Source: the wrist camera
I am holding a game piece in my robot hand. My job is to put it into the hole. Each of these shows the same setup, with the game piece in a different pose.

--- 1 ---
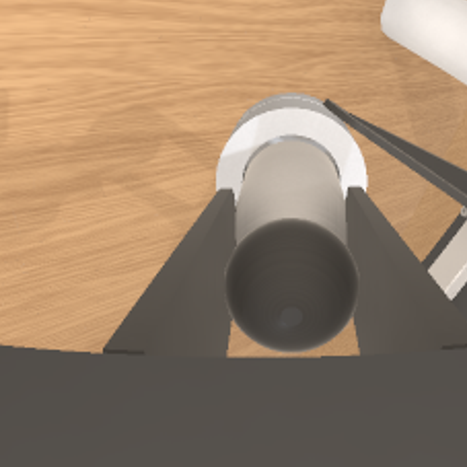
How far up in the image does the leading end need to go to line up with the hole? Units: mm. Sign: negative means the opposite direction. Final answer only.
-0.1
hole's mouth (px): [291, 183]

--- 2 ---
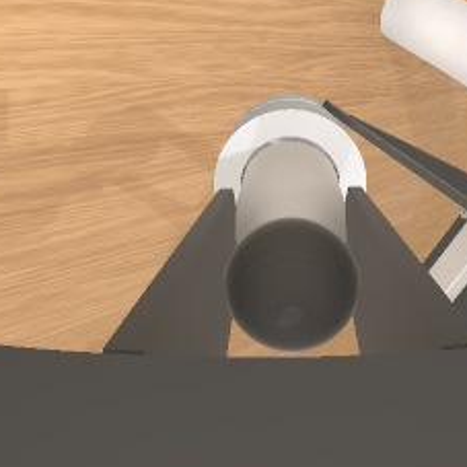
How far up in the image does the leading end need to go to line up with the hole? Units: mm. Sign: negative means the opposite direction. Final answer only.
0.0
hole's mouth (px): [290, 185]

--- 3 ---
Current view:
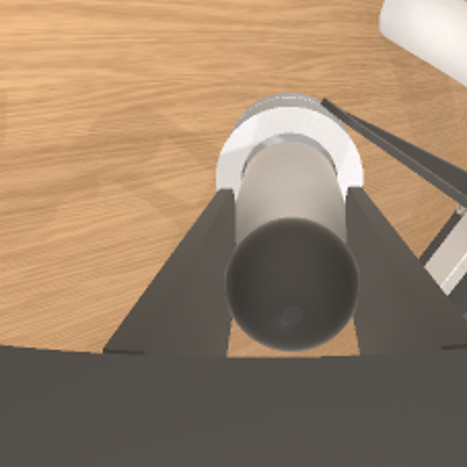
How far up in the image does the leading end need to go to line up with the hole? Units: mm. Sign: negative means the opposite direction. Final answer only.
-0.1
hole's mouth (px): [289, 180]

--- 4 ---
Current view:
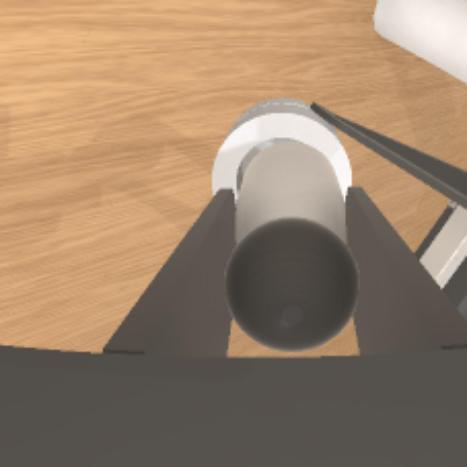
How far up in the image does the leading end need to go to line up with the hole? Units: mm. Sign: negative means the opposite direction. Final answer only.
-2.7
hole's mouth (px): [281, 182]

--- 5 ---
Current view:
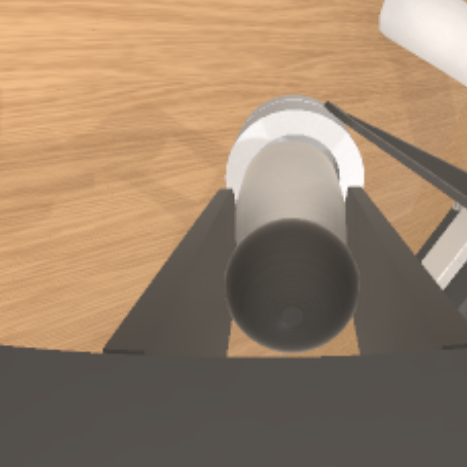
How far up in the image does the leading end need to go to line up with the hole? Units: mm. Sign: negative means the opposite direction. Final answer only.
-2.6
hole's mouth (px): [294, 178]

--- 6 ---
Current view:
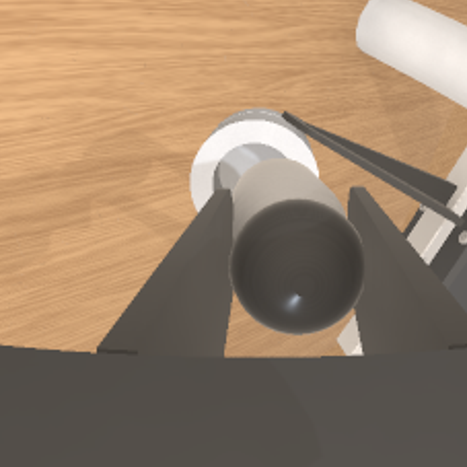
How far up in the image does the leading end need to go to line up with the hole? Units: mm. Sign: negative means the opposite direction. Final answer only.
-1.4
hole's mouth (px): [254, 184]
